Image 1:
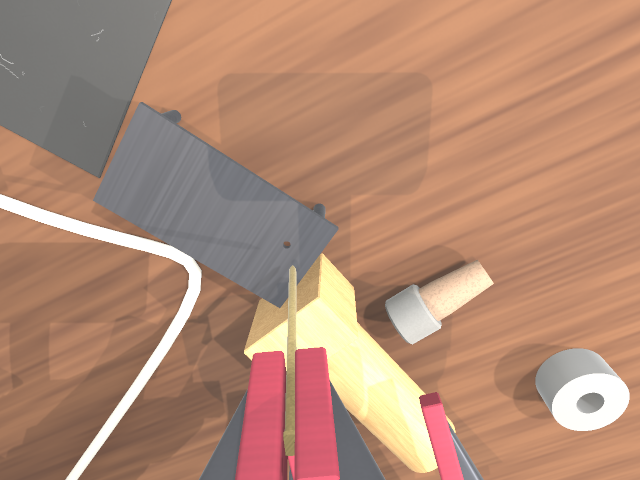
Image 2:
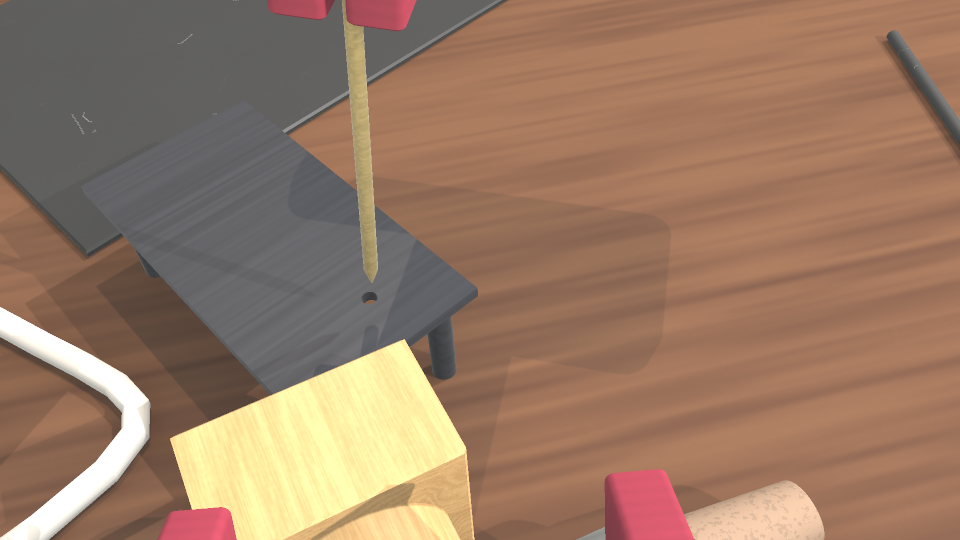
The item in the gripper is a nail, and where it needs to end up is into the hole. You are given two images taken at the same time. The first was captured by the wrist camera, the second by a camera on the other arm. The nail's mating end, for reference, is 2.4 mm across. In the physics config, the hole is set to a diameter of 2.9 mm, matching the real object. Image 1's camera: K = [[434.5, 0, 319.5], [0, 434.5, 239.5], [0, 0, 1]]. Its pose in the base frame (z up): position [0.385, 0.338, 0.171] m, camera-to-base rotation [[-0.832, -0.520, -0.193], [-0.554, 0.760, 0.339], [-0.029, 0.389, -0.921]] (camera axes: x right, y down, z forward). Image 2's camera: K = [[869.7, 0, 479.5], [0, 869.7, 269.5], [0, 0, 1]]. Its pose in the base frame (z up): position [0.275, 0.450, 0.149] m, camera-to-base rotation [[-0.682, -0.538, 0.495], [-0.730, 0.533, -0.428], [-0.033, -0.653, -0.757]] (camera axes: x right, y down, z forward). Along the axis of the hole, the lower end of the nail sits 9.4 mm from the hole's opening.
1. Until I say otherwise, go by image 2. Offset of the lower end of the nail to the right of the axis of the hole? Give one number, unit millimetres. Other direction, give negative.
1.0

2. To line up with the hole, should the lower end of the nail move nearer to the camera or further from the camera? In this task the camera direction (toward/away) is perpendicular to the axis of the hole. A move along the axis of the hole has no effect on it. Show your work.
Image 2: tip at (371, 282), hole at (369, 298)
Image 1: tip at (292, 265), hole at (286, 244)
Let g be the gap along the axis, d the offset away from image 2's camera, and s the offset to the right in image 2
s ≈ 1.0 mm
In image 2 it looks 2.6 mm out along the axis: 0.64 g + 0.77 d = 2.6
In image 1 it looks 6.4 mm out along the axis: 0.41 g - 0.69 d - 0.6 s = 6.4
Solving: g = 9.5 mm, d = -4.5 mm
Answer: further

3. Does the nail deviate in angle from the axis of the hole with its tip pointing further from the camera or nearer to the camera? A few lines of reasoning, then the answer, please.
Tip at (371, 282)
30 mm back along its center line: (362, 149)
If it were straight, that would be at (345, 148)
The difference has a component of 3.9 px nearer to the camera
At about 4.56 px/mm, that's 3.9 / 4.56 = 0.9 mm
Its tail end leans asin(0.9 / 30) = 2° that way, so its tip points further from the camera
Answer: further

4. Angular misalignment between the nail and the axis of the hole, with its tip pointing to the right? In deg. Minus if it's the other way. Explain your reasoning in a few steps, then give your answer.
Tip at (371, 282)
30 mm back along its center line: (362, 149)
If it were straight, that would be at (345, 148)
The difference has a component of 16.4 px to the right
At about 6.99 px/mm, that's 16.4 / 6.99 = 2.3 mm
Its tail end leans asin(2.3 / 30) = 4° that way, so its tip points to the left
Answer: -4
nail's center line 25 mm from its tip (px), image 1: (292, 302)
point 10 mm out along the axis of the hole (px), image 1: (283, 256)
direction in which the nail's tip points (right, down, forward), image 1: [-0.05, -0.38, 0.92]
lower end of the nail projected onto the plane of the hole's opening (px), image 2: (378, 316)
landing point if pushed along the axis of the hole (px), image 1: (294, 254)

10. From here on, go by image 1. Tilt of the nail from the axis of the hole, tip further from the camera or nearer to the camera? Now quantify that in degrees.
2 degrees further
